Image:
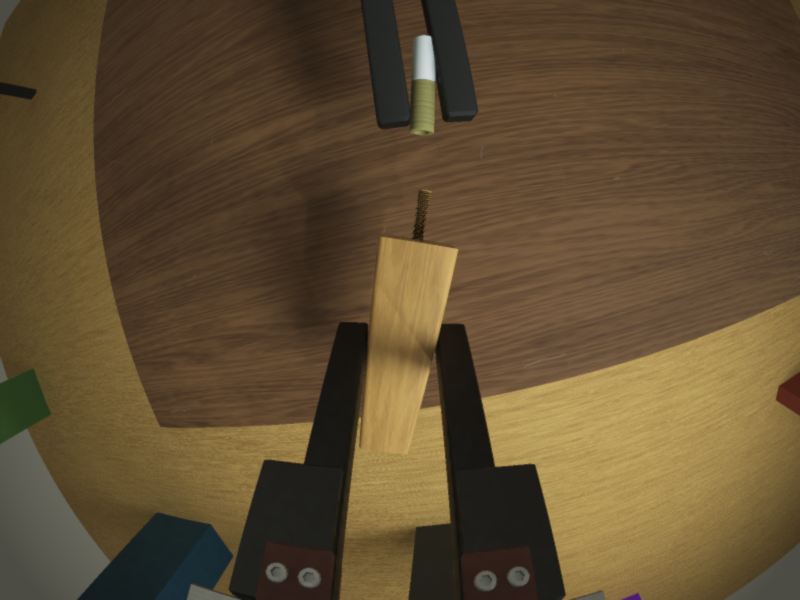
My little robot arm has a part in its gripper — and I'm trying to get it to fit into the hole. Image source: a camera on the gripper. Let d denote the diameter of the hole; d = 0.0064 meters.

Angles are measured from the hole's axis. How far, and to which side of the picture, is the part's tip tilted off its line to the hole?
6.4° to the right
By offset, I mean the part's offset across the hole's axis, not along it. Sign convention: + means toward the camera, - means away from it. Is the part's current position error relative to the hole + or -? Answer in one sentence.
The error is -.
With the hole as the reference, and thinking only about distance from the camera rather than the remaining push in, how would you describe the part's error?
Further from the camera than the target
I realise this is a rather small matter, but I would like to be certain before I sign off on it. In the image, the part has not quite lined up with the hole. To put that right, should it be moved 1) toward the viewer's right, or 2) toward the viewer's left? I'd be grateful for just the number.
2
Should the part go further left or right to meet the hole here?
left
